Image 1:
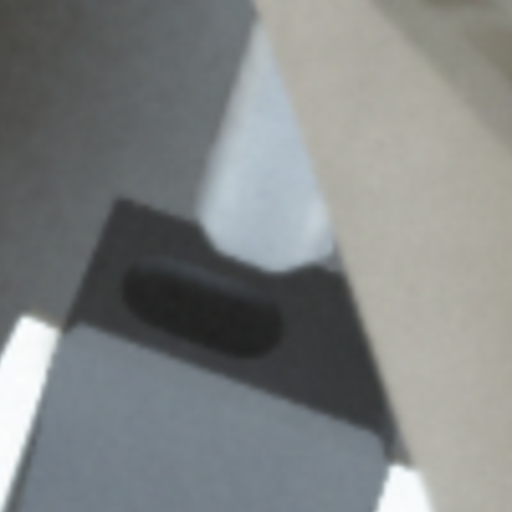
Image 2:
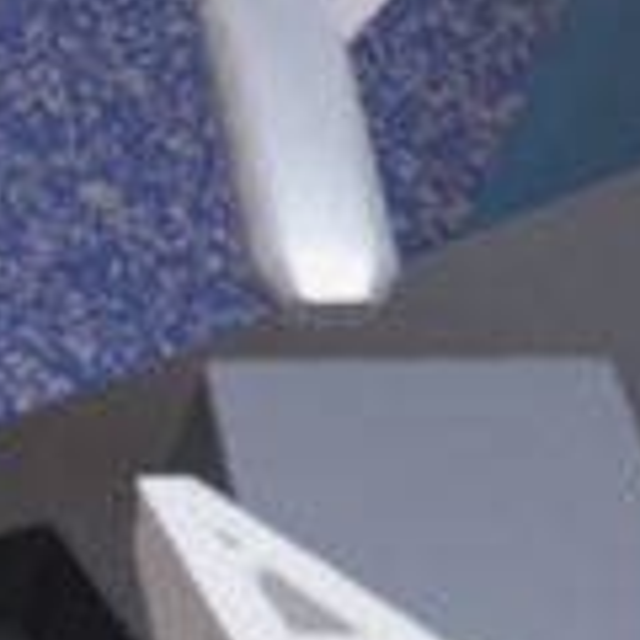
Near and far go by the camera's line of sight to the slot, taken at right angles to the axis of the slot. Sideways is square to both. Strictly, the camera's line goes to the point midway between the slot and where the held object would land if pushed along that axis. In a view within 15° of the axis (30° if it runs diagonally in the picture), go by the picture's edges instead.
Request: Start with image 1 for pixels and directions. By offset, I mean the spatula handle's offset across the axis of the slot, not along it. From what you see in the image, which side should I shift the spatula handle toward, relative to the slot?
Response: The left
